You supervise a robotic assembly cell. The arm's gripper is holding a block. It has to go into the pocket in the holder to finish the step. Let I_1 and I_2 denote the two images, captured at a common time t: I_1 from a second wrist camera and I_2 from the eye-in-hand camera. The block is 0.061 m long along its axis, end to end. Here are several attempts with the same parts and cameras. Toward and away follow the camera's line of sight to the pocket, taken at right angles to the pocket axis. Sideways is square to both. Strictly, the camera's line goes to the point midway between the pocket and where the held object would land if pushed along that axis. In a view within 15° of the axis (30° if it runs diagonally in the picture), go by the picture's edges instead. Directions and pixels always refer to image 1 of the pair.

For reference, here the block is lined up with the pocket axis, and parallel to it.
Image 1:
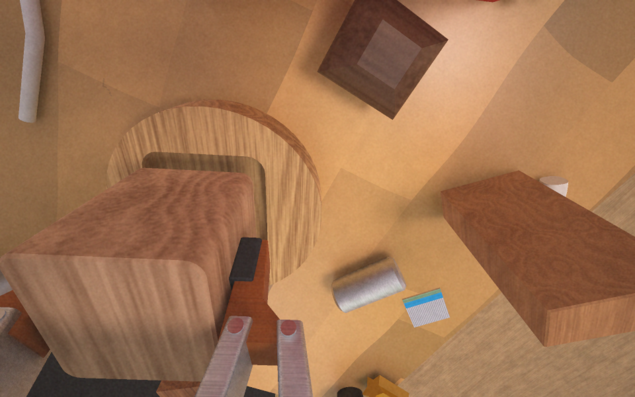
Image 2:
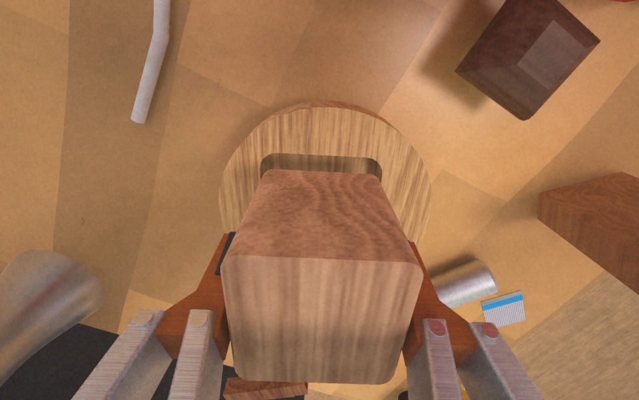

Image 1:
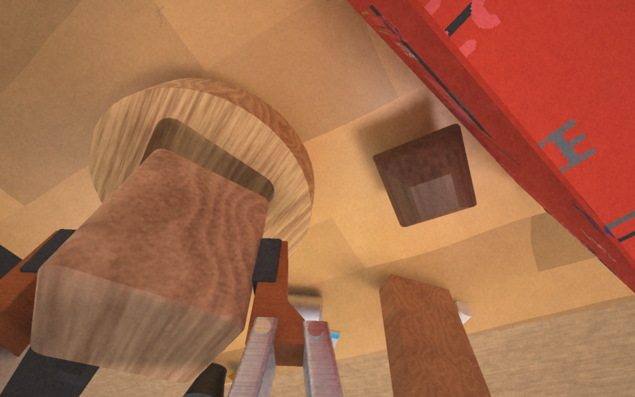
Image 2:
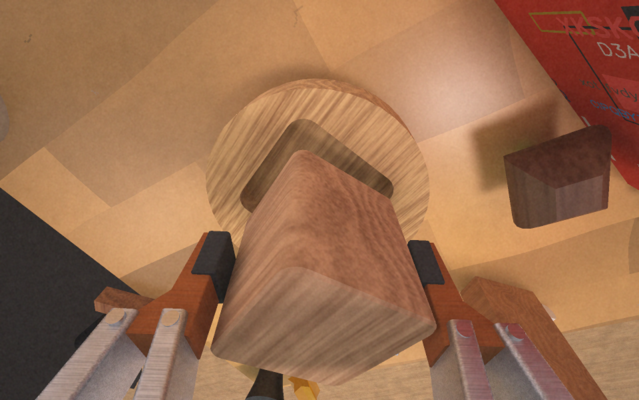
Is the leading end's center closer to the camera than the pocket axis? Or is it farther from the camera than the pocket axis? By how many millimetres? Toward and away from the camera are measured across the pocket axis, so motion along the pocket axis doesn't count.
farther, 2.1 mm

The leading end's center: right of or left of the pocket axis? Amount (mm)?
right, 4.8 mm

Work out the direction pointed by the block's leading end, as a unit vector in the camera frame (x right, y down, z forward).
[-0.02, -0.60, 0.80]
